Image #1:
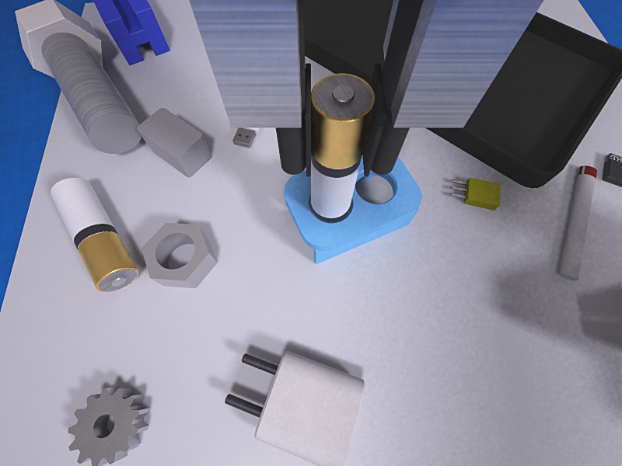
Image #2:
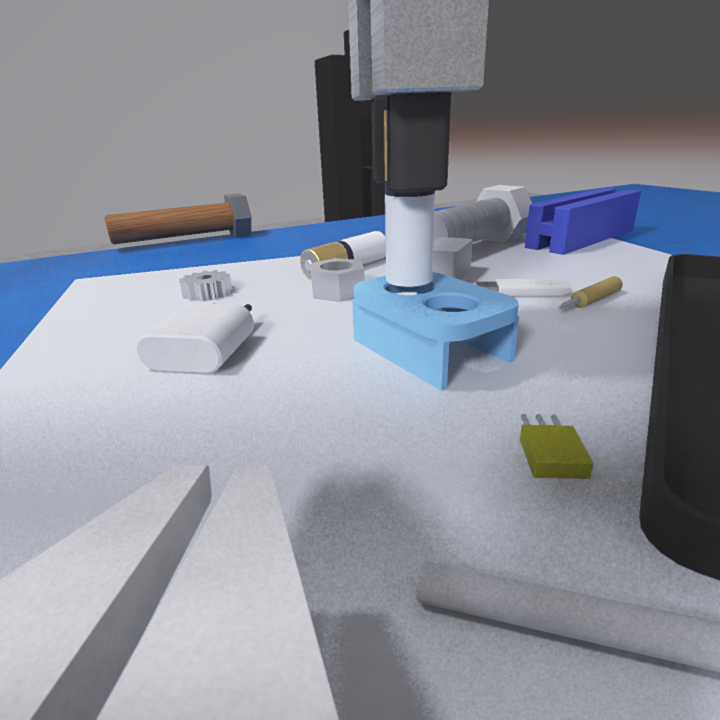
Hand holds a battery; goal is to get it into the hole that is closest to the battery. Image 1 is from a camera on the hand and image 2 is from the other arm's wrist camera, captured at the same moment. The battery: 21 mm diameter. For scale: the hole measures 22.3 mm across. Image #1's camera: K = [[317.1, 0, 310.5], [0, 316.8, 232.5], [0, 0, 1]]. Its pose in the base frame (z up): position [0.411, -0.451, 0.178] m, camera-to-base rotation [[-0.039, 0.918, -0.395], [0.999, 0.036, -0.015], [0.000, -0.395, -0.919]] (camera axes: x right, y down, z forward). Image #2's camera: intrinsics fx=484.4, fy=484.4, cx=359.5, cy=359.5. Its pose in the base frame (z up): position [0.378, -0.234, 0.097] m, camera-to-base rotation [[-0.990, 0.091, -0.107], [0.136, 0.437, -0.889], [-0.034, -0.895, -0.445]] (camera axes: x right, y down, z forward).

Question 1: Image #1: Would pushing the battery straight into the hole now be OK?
Yes. It's lined up and straight, so slide it straight in.
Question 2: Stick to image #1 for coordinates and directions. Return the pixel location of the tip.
(330, 200)
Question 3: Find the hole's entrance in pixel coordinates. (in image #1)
(330, 202)
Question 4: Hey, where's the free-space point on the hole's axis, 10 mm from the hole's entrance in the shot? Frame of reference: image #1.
(331, 193)
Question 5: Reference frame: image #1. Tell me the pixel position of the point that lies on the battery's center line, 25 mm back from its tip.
(333, 173)
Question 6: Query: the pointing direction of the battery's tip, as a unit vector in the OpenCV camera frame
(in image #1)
[0.00, 0.39, 0.92]
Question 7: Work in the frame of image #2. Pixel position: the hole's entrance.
(409, 286)
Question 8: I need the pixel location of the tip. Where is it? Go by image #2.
(409, 280)
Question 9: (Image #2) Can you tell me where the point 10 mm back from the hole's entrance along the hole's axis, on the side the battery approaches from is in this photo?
(409, 265)
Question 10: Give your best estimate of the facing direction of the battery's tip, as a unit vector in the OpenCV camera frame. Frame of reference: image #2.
[0.04, 0.89, 0.45]
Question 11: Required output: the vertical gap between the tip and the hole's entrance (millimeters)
3
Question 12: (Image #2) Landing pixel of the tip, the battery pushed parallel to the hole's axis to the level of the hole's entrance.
(409, 286)
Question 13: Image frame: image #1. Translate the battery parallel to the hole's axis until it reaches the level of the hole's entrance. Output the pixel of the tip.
(330, 203)
